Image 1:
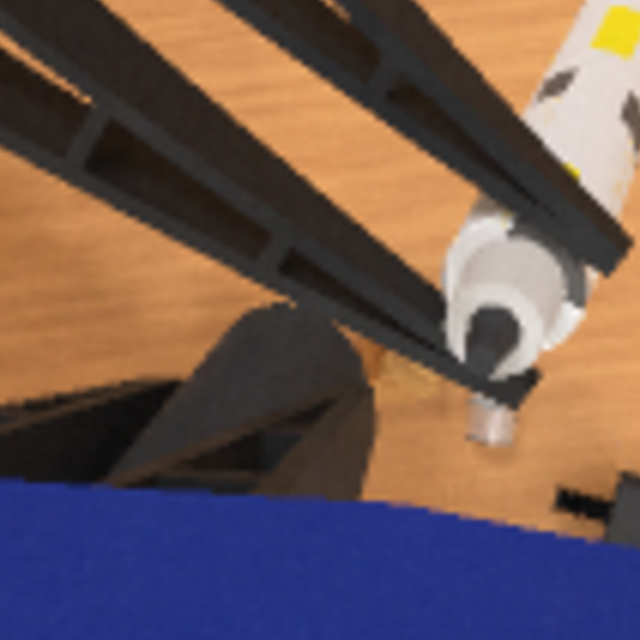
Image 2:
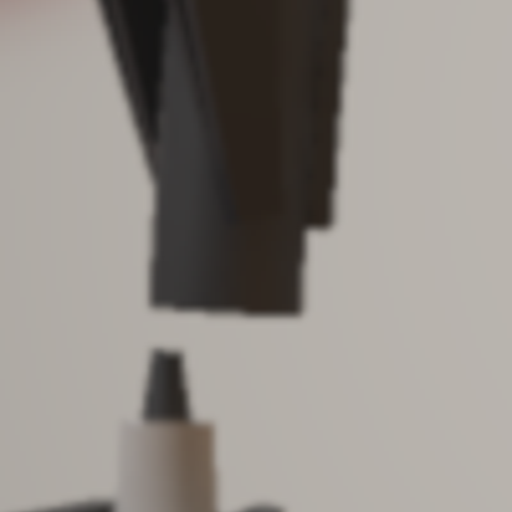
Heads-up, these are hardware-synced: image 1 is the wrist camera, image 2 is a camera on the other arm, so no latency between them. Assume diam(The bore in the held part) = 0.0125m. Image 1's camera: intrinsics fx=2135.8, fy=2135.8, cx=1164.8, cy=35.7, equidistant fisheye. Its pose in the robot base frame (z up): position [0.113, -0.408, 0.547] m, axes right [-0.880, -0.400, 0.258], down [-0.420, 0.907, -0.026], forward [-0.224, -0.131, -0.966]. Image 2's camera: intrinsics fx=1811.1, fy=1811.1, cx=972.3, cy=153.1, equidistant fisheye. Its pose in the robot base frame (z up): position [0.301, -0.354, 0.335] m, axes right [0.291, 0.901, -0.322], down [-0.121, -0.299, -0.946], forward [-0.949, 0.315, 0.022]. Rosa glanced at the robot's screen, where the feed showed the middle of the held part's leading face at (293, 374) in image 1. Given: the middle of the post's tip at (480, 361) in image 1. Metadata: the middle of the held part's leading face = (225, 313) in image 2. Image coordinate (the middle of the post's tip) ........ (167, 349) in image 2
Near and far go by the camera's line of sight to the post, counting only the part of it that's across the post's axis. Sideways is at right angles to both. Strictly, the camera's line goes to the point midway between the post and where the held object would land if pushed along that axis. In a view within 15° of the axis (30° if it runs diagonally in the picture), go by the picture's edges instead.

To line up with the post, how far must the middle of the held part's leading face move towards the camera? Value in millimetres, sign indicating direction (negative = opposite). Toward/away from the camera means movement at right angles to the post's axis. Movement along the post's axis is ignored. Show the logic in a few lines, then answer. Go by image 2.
Image 2: leading end at (225, 313), post at (167, 349)
Image 1: leading end at (293, 374), post at (480, 361)
Let g be the gap along the axis, d the offset away from image 2's camera, and s the offset to the right in image 2
s ≈ 5.7 mm
In image 2 it looks 3.6 mm out along the axis: 1.0 g - 0.01 d = 3.6
In image 1 it looks -15.6 mm across the axis (right is positive): 0.99 d + 0.14 s = -15.6
Solving: g = 3.4 mm, d = -16.6 mm
=> -16.6

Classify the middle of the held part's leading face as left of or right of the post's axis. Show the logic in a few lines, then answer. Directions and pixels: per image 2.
Leading end at (225, 313), post at (167, 349)
Gap along the axis ≈ 3.4 mm
Pushed straight on, it lands at (224, 349)
Its miss has a component of 57.4 px right
Scale that way ≈ 10.02 px/mm
Offset = 57.4 / 10.02 = 5.7 mm
=> right
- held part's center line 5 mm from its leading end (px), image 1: (276, 398)
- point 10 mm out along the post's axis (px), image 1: (460, 407)
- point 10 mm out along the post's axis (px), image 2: (169, 251)
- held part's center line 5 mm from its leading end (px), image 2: (227, 259)
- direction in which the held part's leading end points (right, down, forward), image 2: [-0.05, 1.00, -0.09]
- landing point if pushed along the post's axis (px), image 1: (302, 360)
